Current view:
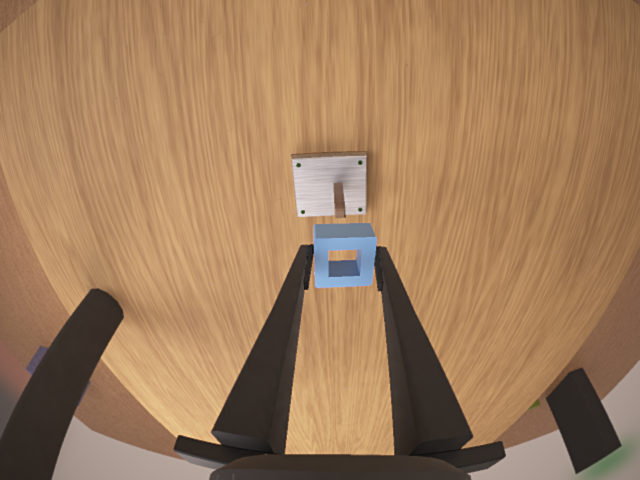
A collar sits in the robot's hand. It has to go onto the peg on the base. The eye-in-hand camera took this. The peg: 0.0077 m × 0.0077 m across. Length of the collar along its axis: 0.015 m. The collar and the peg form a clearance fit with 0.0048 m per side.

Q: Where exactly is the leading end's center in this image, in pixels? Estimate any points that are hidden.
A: (341,247)

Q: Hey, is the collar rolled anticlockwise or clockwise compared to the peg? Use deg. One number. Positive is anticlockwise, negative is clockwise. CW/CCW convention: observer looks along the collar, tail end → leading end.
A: -2.8

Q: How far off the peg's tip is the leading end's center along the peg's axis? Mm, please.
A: 43.2 mm

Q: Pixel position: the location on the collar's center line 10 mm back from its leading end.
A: (343,257)

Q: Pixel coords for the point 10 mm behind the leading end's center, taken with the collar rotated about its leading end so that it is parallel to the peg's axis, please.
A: (342,258)

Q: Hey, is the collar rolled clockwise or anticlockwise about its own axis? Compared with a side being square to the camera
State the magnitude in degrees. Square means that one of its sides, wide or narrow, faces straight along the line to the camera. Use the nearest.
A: Clockwise, 10.4°

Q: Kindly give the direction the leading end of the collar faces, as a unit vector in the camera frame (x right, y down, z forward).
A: [-0.06, -0.53, 0.85]

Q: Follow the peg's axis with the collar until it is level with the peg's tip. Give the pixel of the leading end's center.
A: (339,213)

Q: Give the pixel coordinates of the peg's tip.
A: (340,214)
